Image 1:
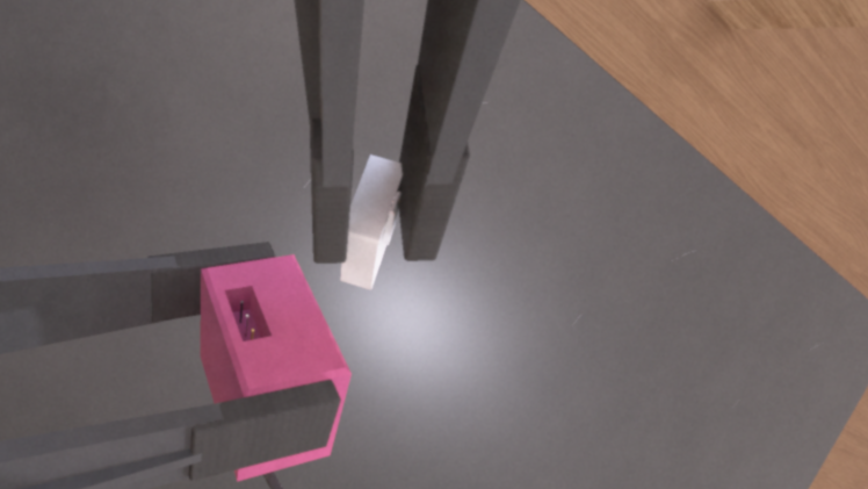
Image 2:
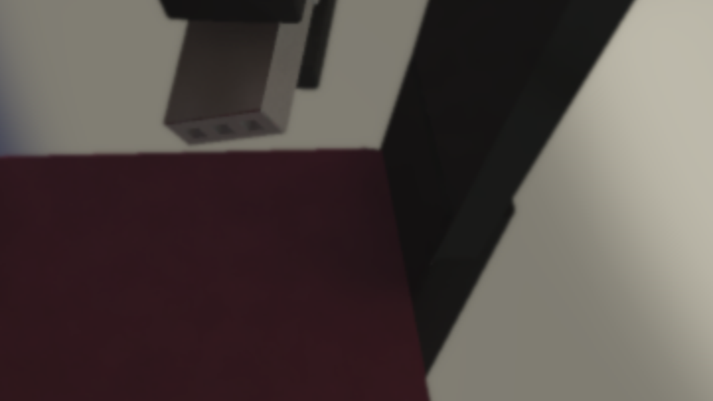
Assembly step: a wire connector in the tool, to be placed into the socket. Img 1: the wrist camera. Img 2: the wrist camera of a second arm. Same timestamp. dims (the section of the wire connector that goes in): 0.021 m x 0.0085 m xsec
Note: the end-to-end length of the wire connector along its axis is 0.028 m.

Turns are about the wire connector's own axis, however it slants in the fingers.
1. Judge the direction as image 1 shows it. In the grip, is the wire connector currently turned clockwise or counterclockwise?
clockwise
